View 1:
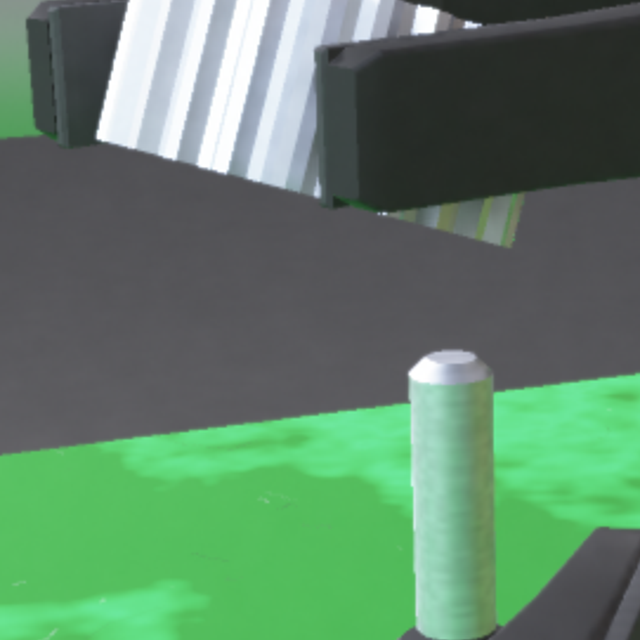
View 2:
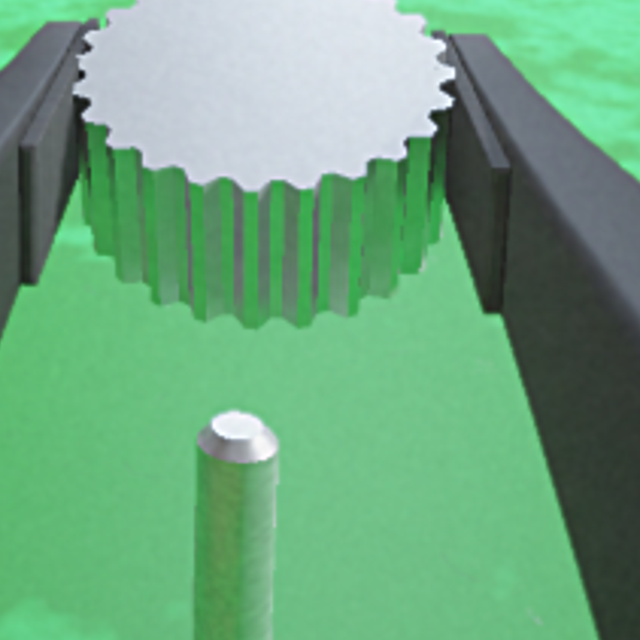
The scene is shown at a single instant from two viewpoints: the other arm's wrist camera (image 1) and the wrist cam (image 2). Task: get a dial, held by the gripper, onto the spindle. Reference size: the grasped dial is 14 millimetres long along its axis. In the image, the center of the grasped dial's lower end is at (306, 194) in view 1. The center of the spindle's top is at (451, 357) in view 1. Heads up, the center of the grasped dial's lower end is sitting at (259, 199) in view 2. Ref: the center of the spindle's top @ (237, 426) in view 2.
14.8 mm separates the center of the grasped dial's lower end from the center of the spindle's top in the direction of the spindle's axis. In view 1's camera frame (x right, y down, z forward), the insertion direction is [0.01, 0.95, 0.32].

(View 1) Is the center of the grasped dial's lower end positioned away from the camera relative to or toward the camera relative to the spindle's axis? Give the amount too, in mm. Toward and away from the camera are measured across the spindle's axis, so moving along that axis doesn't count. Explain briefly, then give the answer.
View 1: leading end at (306, 194), spindle at (451, 357)
View 2: leading end at (259, 199), spindle at (237, 426)
Let g be the gap along the axis, d the offset away from view 1's camera, and s the offset to the right in view 1
s ≈ -10.7 mm
In view 1 it looks 12.3 mm out along the axis: 0.96 g + 0.27 d + 0.01 s = 12.3
In view 2 it looks 1.3 mm across the axis (right is positive): 0.77 d - 0.64 s = 1.3
Solving: g = 15.0 mm, d = -7.2 mm
=> Toward, 7.2 mm

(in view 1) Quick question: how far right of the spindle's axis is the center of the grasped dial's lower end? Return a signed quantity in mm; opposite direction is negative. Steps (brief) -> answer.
Leading end at (306, 194), spindle at (451, 357)
Gap along the axis ≈ 14.8 mm
Pushed straight on, it lands at (314, 386)
Its miss has a component of 137.3 px left
Scale that way ≈ 12.87 px/mm
Offset = 137.3 / 12.87 = 10.7 mm
=> -10.7

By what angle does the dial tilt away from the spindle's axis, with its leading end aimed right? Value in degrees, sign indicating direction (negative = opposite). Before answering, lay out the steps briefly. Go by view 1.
Leading end at (306, 194)
10 mm back along its center line: (339, 61)
If it were straight, that would be at (300, 58)
The difference has a component of 38.0 px right
At about 13.74 px/mm, that's 38.0 / 13.74 = 2.8 mm
Its upper end leans asin(2.8 / 10) = 16° that way, so its leading end points left
=> -16

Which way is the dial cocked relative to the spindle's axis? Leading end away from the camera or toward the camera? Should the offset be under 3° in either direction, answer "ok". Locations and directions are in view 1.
Toward

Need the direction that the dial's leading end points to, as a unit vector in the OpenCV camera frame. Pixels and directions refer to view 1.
[-0.25, 0.96, 0.09]

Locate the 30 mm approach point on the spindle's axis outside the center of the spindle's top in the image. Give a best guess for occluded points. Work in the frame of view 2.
(247, 70)

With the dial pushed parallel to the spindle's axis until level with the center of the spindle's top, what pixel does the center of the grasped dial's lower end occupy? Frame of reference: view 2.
(254, 354)

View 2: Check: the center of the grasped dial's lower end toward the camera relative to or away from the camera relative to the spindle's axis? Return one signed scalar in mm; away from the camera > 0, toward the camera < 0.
12.8
